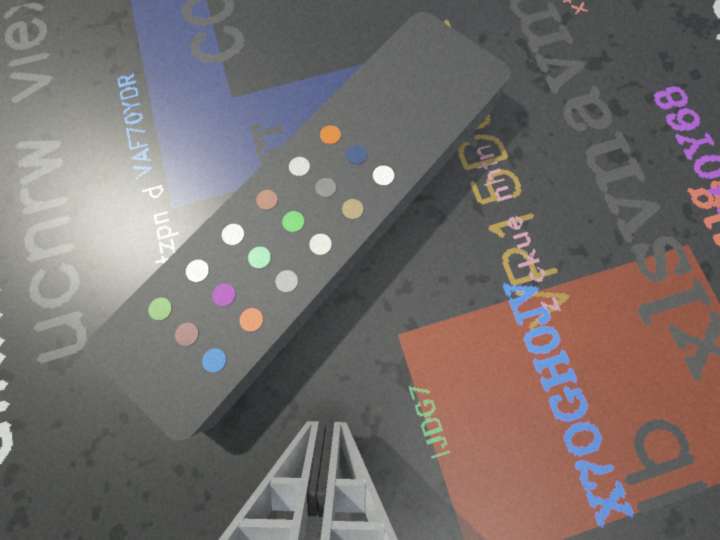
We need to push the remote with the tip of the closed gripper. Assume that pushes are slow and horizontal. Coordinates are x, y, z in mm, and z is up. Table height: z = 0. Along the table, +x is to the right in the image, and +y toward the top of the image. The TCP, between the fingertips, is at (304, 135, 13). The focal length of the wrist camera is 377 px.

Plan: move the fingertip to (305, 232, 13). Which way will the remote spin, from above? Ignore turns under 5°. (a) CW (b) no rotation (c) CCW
b

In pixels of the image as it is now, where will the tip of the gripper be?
(333, 141)

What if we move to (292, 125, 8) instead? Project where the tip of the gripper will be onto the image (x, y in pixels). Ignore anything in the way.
(285, 462)
